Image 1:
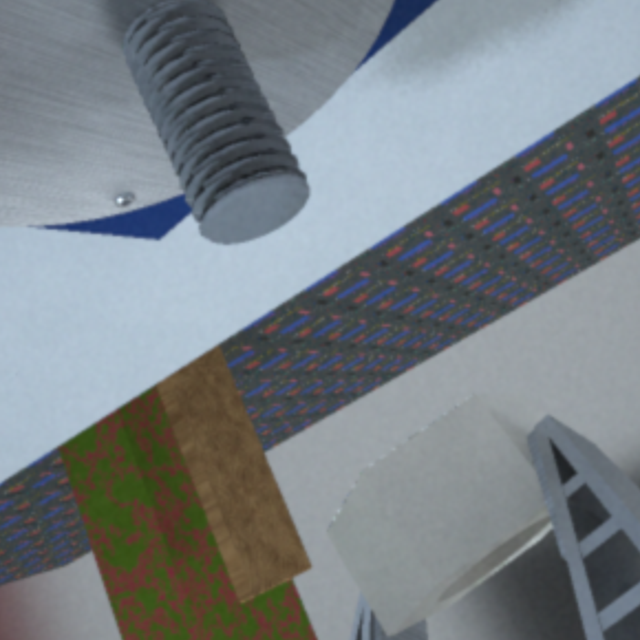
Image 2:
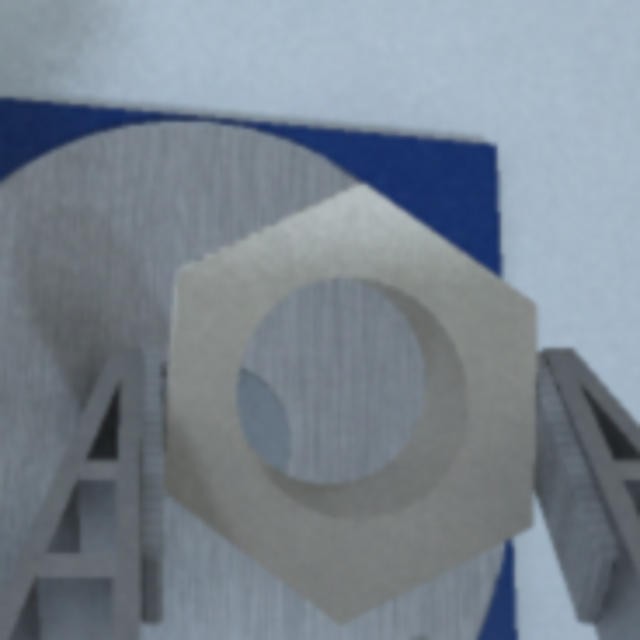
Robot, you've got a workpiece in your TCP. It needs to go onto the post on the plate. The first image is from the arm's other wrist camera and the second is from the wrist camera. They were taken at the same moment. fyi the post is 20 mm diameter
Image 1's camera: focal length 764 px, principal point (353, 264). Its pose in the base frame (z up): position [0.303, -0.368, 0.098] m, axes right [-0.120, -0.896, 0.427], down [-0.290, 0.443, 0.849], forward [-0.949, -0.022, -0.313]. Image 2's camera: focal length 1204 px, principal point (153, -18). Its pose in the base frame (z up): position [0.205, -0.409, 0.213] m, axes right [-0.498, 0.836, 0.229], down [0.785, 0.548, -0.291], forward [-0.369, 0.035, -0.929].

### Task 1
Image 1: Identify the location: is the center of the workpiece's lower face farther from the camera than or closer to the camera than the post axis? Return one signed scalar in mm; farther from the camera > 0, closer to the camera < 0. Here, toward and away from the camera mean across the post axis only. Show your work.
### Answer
Image 1: leading end at (426, 460), post at (258, 214)
Image 2: leading end at (325, 377), post at (224, 439)
Let g be the gap along the axis, d the offset away from image 1's camera, and s the offset to the right in image 1
s ≈ 7.2 mm
In image 1 it looks 44.6 mm out along the axis: 0.91 g + 0.42 d - 0.01 s = 44.6
In image 2 it looks -7.8 mm across the axis (down is positive): -0.93 d - 0.36 s = -7.8
Solving: g = 46.5 mm, d = 5.6 mm
=> 5.6

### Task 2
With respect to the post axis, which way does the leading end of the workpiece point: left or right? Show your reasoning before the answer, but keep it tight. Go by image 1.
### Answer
Leading end at (426, 460)
10 mm back along its center line: (466, 516)
If it were straight, that would be at (457, 523)
The difference has a component of 10.2 px right
At about 6.78 px/mm, that's 10.2 / 6.78 = 1.5 mm
Its rear end leans asin(1.5 / 10) = 9° that way, so its leading end points left
=> left

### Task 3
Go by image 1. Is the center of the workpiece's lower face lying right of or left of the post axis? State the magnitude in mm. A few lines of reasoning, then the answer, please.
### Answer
Leading end at (426, 460), post at (258, 214)
Gap along the axis ≈ 46.6 mm
Pushed straight on, it lands at (302, 208)
Its miss has a component of 42.7 px right
Scale that way ≈ 5.96 px/mm
Offset = 42.7 / 5.96 = 7.2 mm
=> 7.2 mm right

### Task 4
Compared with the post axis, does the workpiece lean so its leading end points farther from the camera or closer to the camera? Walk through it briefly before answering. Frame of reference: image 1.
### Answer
If it were straight, the workpiece would be seen about 87° from end-on
It's seen about 76° from end-on
Its rear end leans 87 - 76 = 11° closer to the camera, so its leading end points farther from the camera
=> farther
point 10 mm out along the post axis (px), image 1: (282, 266)
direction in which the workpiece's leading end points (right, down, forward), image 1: [-0.53, -0.70, 0.47]
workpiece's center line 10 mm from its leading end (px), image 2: (340, 387)
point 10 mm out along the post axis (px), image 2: (247, 443)
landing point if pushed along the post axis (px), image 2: (202, 372)

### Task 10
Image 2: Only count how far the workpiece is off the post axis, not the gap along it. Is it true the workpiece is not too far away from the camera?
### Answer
Yes

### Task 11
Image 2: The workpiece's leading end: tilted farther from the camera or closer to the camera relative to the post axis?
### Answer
farther
